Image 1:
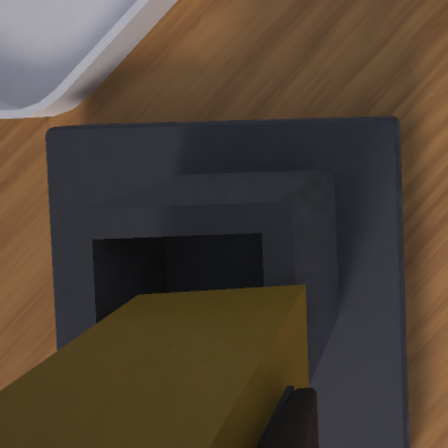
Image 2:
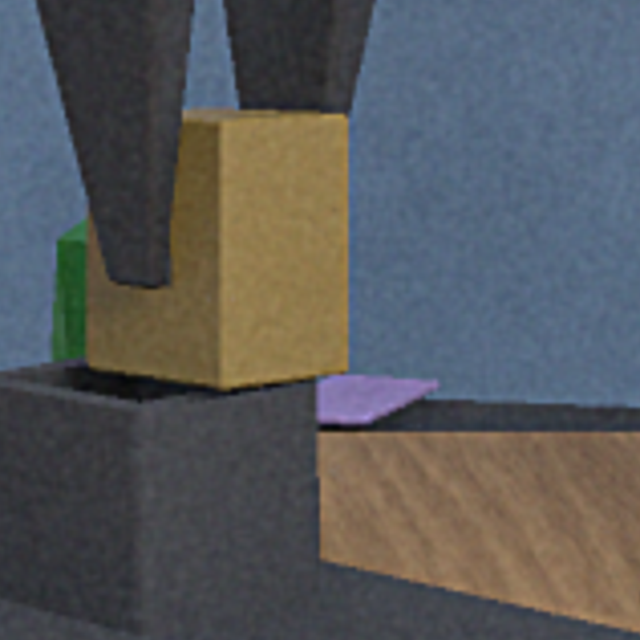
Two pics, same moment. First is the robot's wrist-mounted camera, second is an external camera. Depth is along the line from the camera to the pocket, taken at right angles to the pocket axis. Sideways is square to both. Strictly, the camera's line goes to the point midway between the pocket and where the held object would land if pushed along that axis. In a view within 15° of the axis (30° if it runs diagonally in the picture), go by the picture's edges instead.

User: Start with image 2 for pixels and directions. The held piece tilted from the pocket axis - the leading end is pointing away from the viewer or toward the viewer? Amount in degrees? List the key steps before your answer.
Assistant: If it were straight, the held piece would be seen about 80° from end-on
It's seen about 82° from end-on
Its rear end leans 82 - 80 = 2° away from the viewer, so its leading end points toward the viewer
Final answer: Toward, 2°
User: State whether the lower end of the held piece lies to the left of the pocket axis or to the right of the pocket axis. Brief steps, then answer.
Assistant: Leading end at [217, 372], pocket at [139, 378]
Gap along the axis ≈ 1.2 mm
Pushed straight in, it lands at [217, 378]
Its miss has a component of 77.6 px to the right
Scale that way ≈ 5.5 px/mm
Offset = 77.6 / 5.5 = 14.1 mm
Final answer: Right
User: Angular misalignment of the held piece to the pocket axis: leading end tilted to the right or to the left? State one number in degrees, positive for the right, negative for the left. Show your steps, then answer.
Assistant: Leading end at [217, 372]
30 mm back along its center line: [216, 209]
If it were straight, that would be at [213, 210]
The difference has a component of 3.2 px to the right
At about 5.54 px/mm, that's 3.2 / 5.54 = 0.6 mm
Its rear end leans asin(0.6 / 30) = 1° that way, so its leading end points to the left
Final answer: -1
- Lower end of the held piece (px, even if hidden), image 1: [227, 367]
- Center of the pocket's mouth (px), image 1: [181, 317]
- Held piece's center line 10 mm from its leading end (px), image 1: [205, 398]
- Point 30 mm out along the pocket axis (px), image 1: [61, 423]
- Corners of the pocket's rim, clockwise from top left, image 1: [91, 239], [261, 232], [268, 393], [100, 402]
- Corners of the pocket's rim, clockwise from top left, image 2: [7, 378], [138, 355], [274, 377], [140, 402]
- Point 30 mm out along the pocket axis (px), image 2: [135, 217]
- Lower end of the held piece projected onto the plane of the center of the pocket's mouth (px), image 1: [229, 363]
